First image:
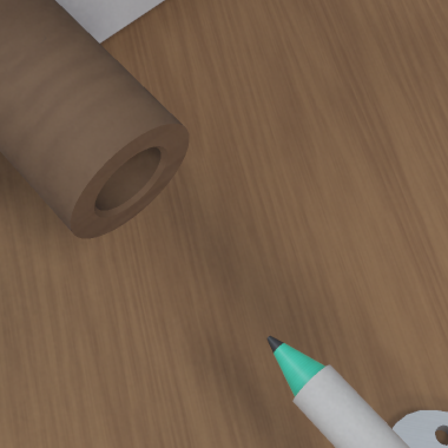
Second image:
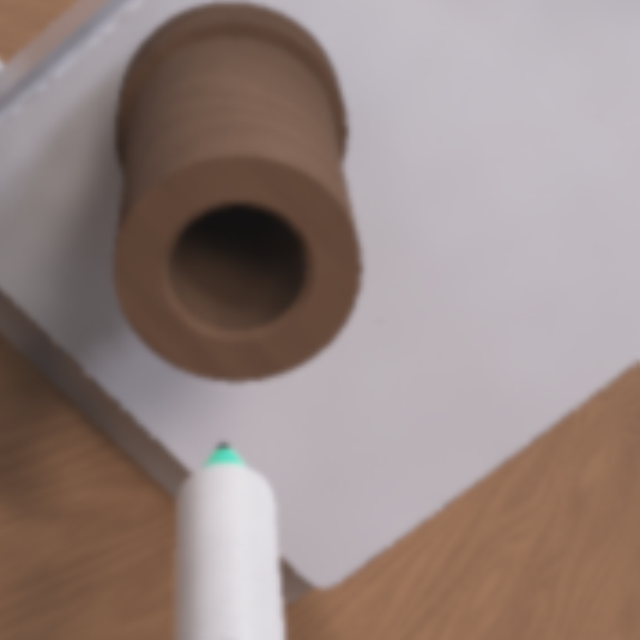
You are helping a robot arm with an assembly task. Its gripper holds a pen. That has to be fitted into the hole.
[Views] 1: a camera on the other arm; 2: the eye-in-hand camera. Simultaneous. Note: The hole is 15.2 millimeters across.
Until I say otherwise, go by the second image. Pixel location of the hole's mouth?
(237,272)
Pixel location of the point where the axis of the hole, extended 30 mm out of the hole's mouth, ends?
(244,405)
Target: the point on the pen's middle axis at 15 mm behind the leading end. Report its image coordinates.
(226,536)
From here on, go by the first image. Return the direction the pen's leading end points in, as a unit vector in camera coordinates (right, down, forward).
[-0.65, -0.64, 0.42]
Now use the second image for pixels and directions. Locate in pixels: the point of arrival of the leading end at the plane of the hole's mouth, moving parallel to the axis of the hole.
(219,280)
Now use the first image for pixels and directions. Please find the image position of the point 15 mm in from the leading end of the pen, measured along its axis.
(334,406)
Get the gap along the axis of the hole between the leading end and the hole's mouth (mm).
36.1
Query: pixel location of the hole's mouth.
(131,182)
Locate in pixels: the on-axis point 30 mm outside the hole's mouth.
(247,303)
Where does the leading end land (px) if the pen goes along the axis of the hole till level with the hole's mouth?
(129,190)
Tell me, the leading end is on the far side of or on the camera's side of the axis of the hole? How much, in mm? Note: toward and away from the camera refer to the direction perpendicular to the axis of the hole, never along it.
1.8 mm to the far side
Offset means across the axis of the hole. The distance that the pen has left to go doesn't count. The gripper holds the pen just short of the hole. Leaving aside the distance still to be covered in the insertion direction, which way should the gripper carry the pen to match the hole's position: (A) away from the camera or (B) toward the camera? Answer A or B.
B
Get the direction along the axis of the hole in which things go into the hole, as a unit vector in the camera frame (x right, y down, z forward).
[-0.65, -0.64, 0.41]
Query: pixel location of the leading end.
(268,337)
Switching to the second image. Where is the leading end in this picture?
(223,446)
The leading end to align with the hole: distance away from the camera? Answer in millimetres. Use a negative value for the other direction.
-0.9
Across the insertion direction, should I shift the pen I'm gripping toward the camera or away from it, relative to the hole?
I should shift it toward the camera.
